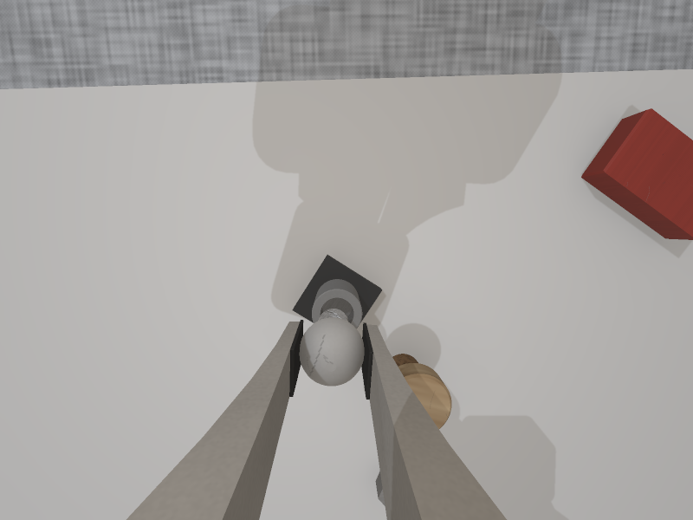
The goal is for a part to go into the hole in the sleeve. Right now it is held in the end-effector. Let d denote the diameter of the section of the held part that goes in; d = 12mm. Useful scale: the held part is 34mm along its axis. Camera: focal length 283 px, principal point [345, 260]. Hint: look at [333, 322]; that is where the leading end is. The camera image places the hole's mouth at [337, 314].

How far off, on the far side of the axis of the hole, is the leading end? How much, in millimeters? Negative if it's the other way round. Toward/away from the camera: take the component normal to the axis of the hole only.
2.0
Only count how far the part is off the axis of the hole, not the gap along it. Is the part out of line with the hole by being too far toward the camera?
No
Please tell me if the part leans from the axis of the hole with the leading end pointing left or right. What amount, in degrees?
0°
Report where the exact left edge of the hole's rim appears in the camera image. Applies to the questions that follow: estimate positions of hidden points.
[320, 313]
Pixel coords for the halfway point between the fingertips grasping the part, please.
[332, 340]
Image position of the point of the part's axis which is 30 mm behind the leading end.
[331, 359]
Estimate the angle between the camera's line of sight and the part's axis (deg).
20°
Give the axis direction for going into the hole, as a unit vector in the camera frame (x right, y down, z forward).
[-0.02, -0.13, 0.99]
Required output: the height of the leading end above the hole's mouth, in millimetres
4.4 mm
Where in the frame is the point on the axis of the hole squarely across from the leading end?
[337, 317]
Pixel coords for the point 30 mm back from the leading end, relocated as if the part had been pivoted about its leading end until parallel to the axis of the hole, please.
[331, 359]
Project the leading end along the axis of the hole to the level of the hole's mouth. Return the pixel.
[333, 318]
